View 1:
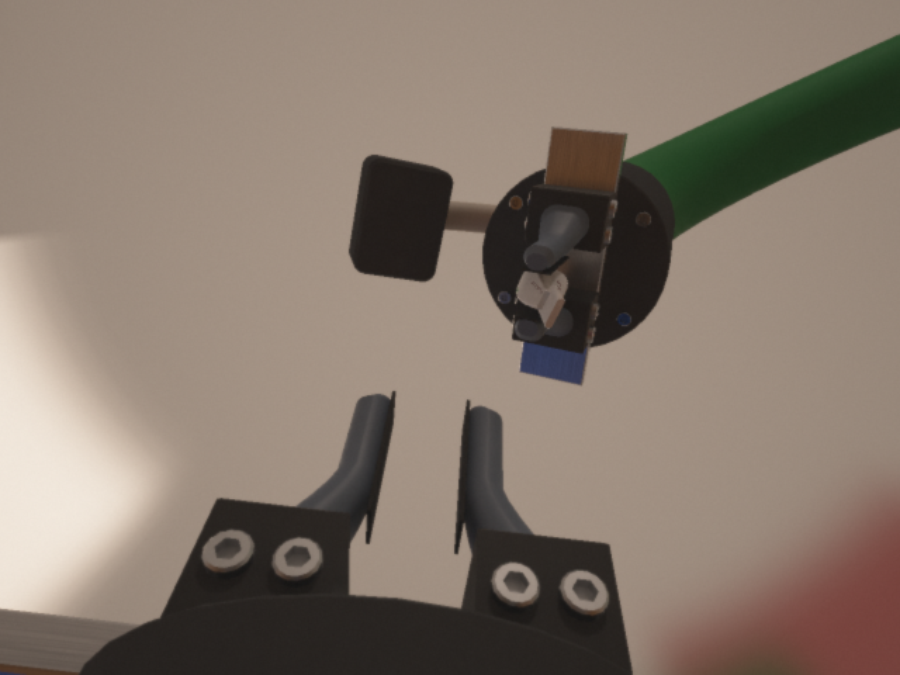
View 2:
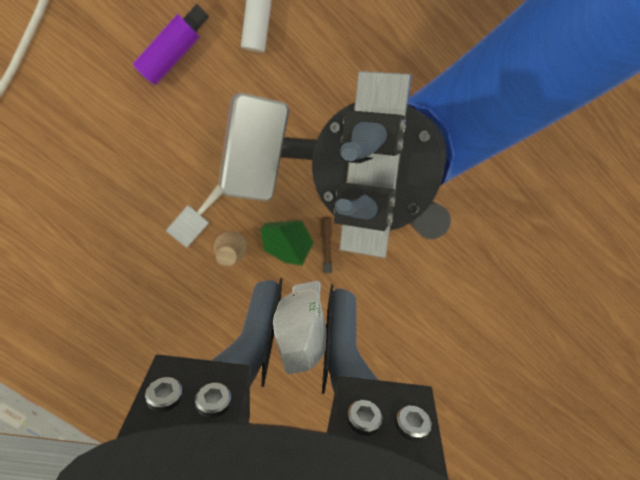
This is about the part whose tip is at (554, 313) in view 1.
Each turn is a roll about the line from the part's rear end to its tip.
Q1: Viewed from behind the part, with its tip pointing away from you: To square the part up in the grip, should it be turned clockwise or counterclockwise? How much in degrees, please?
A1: Clockwise, 19 degrees
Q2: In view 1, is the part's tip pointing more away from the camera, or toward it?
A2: Toward
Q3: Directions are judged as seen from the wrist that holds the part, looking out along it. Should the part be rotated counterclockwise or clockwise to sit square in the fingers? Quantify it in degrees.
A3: Clockwise, 19 degrees
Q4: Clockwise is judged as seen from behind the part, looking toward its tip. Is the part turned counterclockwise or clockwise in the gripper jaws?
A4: Counterclockwise
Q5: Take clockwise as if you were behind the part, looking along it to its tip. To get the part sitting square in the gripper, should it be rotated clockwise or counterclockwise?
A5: Clockwise
